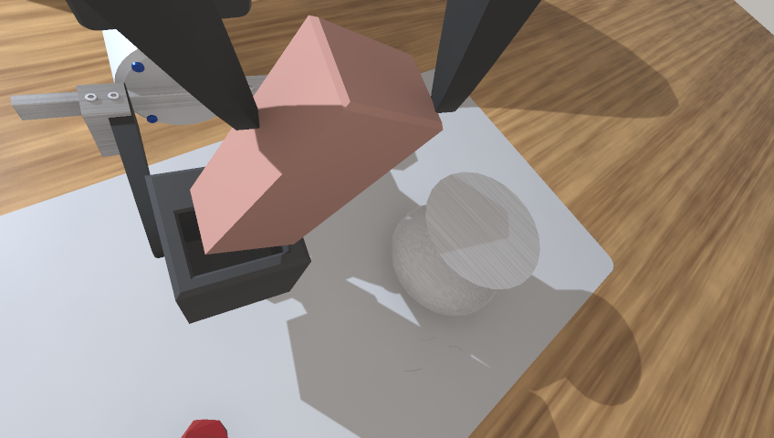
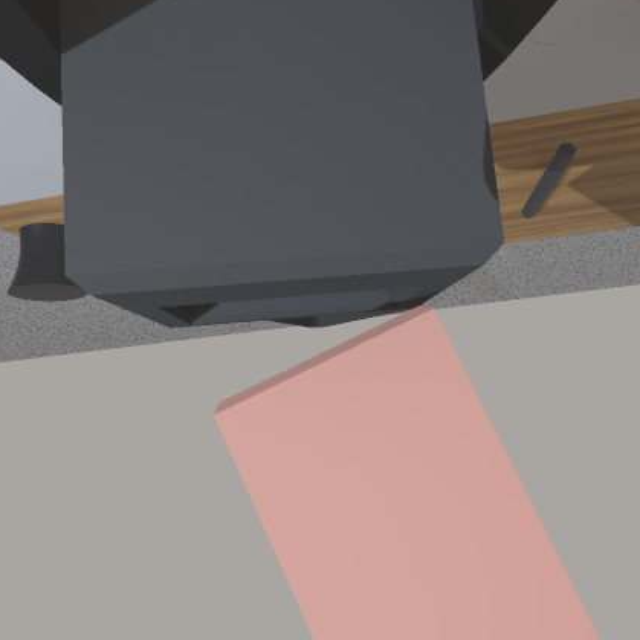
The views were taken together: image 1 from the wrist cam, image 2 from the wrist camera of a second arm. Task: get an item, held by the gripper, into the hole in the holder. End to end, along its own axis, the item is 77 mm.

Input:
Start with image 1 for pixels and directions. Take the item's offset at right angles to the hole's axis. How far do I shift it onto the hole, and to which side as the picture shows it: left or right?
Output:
2.6 mm to the left
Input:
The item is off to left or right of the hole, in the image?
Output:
Right
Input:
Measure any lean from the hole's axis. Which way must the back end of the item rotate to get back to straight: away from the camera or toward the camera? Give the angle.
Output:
Toward the camera, 7°
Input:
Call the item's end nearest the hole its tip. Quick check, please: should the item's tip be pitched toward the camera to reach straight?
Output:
No
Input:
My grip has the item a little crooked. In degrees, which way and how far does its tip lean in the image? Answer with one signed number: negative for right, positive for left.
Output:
20°
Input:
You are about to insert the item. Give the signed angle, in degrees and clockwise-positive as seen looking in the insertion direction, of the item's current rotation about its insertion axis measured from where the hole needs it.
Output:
+2°
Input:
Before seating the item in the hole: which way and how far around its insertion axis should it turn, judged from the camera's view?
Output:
counterclockwise 2°
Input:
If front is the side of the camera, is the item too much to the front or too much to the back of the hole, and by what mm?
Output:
Too much to the back, 1.9 mm.
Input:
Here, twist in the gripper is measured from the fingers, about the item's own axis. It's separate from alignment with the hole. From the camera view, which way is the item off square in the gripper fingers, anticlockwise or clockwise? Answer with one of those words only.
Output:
anticlockwise
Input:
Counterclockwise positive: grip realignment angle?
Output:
-17°
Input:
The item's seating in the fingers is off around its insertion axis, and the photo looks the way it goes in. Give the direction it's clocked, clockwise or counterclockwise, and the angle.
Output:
counterclockwise, 17°
